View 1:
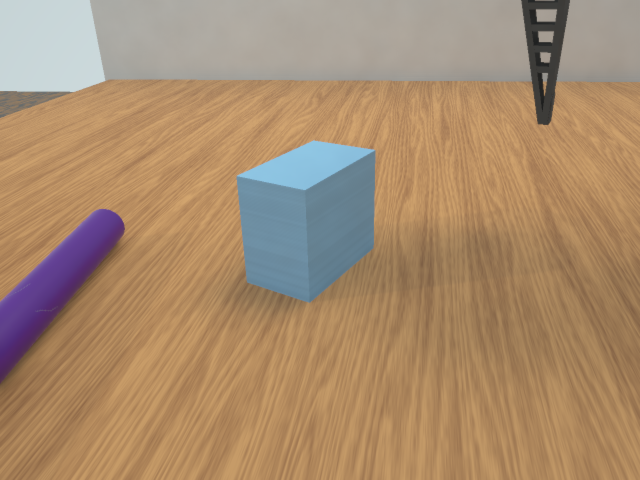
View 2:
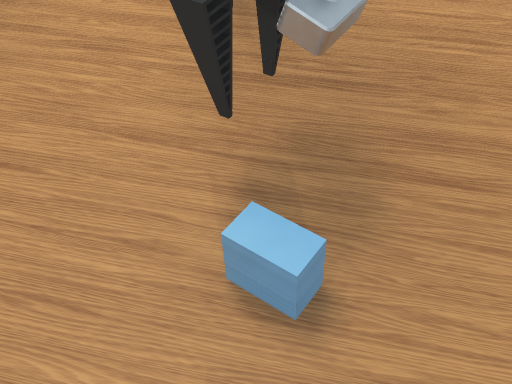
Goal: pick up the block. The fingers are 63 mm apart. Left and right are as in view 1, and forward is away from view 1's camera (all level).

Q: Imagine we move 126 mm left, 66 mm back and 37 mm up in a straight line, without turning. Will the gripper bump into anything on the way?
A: No
